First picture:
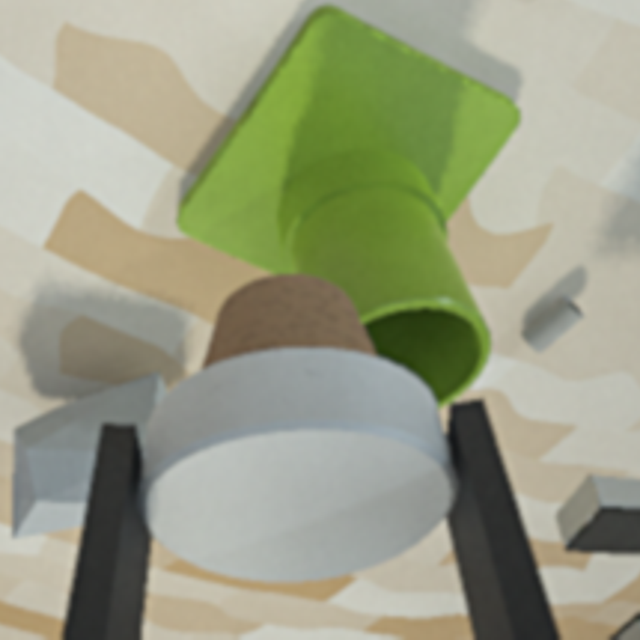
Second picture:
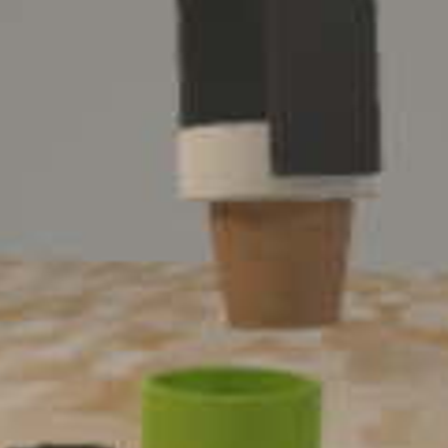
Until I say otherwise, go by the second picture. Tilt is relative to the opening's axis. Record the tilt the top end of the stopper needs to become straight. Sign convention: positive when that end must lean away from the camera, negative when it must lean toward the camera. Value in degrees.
-2°

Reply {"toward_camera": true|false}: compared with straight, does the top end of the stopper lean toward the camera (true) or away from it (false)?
{"toward_camera": false}

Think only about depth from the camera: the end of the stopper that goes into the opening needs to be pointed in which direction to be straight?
Away from the camera

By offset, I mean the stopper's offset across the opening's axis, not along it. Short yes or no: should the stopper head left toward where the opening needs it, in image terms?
Yes

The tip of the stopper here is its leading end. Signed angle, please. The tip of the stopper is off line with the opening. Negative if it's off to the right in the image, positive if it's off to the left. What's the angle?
-3°

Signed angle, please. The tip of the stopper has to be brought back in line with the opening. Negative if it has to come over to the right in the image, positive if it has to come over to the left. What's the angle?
3°

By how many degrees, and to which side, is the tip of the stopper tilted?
3° to the right

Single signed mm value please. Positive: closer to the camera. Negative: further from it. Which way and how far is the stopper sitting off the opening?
-29

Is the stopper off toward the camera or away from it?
away

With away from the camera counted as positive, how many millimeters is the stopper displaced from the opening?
29 mm
